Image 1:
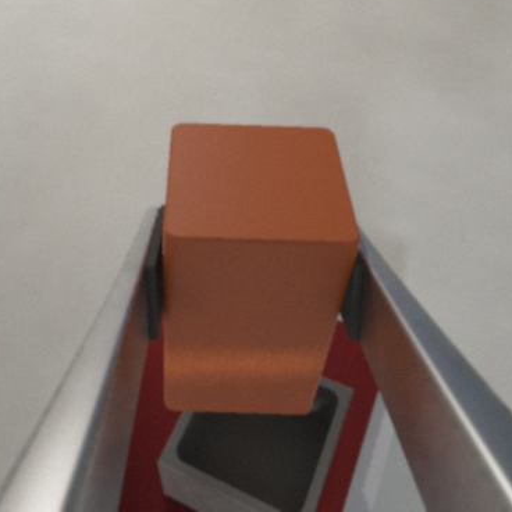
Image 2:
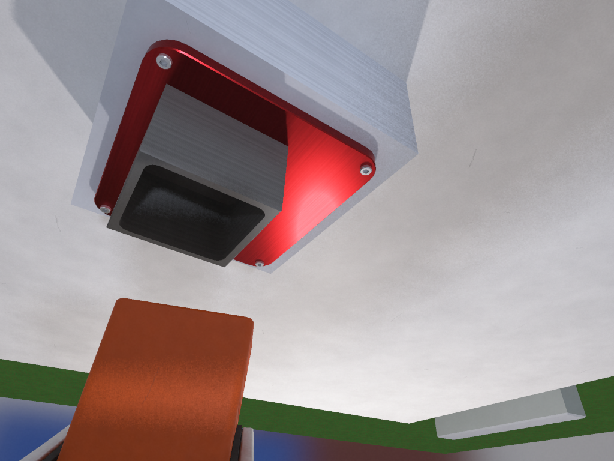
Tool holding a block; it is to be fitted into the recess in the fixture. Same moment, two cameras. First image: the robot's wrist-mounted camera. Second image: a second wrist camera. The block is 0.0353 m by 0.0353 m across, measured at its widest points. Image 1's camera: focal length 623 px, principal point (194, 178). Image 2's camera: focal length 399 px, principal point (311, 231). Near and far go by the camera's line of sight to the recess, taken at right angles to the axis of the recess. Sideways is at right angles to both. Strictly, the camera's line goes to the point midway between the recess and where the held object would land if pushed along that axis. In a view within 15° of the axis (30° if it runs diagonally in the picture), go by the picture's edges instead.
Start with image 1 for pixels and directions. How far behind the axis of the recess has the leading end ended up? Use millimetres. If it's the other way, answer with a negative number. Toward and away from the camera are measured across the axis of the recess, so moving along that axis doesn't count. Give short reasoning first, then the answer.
Image 1: leading end at (235, 349), recess at (259, 424)
Image 2: leading end at (193, 325), recess at (190, 220)
Let g be the gap along the axis, d the offset away from image 1's camera, and s the offset to the right in image 1
s ≈ -7.7 mm
In image 1 it looks 17.0 mm out along the axis: 0.36 g + 0.93 d + 0.05 s = 17.0
In image 2 it looks 29.6 mm out along the axis: 0.82 g + 0.56 d + 0.07 s = 29.6
Solving: g = 32.6 mm, d = 6.1 mm
Answer: 6.1

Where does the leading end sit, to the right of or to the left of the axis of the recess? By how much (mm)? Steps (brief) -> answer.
Leading end at (235, 349), recess at (259, 424)
Gap along the axis ≈ 32.5 mm
Pushed straight in, it lands at (234, 401)
Its miss has a component of 26.4 px to the left
Scale that way ≈ 3.44 px/mm
Offset = 26.4 / 3.44 = 7.7 mm
Answer: left, 7.7 mm

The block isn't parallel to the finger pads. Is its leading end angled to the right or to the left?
left

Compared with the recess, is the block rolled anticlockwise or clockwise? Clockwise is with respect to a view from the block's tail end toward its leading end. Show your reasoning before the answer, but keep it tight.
Across its leading end, its midline runs from (170, 347) to (301, 351)
Matched to the recess, that would run from (177, 325) to (298, 376)
So it's rolled about 25° anticlockwise
Answer: anticlockwise

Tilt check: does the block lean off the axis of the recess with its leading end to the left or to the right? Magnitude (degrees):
left, 3°

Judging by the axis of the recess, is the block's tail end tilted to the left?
no

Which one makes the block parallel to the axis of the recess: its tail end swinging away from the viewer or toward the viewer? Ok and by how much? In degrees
toward, 7°

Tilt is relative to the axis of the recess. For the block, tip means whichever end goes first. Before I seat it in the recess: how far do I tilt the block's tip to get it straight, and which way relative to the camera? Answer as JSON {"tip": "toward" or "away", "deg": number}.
{"tip": "away", "deg": 7}
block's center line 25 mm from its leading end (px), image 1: (243, 288)
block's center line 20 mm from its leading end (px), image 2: (173, 399)
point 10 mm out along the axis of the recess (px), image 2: (183, 245)
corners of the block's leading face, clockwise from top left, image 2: (117, 296), (252, 317), (250, 347), (146, 331)
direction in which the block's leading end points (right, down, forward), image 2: [0.11, -0.86, 0.49]
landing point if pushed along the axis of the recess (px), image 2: (212, 234)
